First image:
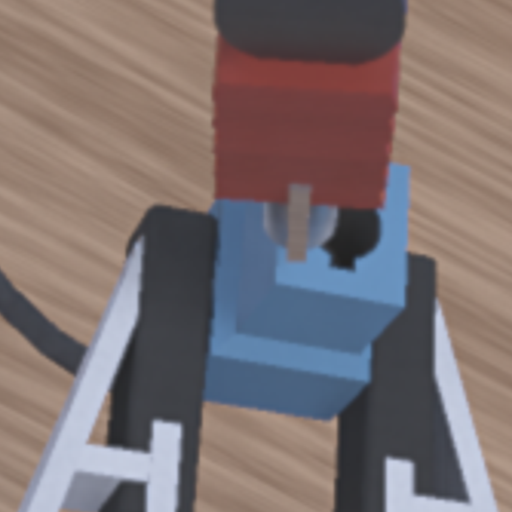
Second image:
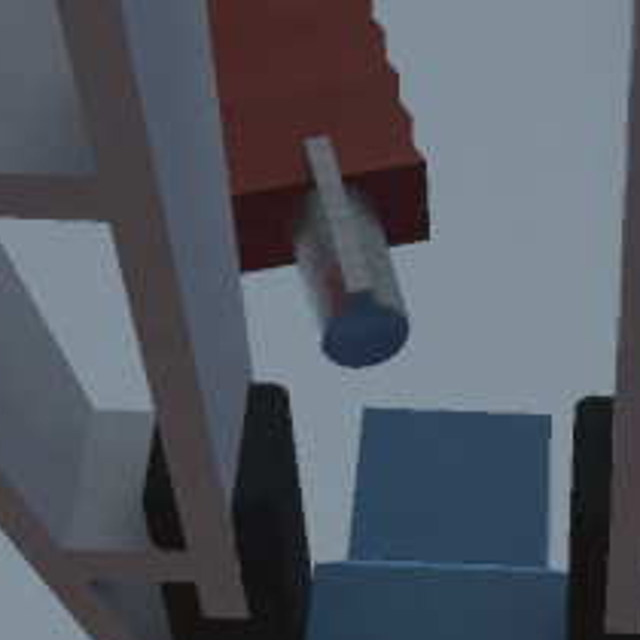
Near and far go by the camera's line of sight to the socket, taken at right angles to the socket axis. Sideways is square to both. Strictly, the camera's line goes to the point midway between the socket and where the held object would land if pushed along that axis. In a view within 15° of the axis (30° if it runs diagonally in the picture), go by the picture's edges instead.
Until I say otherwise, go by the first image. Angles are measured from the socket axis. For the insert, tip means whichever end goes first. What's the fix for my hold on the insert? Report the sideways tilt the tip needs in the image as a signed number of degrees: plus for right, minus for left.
-14°
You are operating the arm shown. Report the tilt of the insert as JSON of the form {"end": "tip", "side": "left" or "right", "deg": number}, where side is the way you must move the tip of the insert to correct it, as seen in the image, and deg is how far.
{"end": "tip", "side": "left", "deg": 14}
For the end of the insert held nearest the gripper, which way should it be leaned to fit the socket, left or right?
right
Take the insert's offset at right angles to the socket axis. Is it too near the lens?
Yes
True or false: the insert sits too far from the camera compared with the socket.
False
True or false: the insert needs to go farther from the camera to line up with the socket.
True
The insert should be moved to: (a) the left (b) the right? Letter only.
b
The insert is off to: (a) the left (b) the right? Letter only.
a
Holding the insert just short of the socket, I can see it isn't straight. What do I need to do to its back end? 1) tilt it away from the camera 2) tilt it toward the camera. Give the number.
1
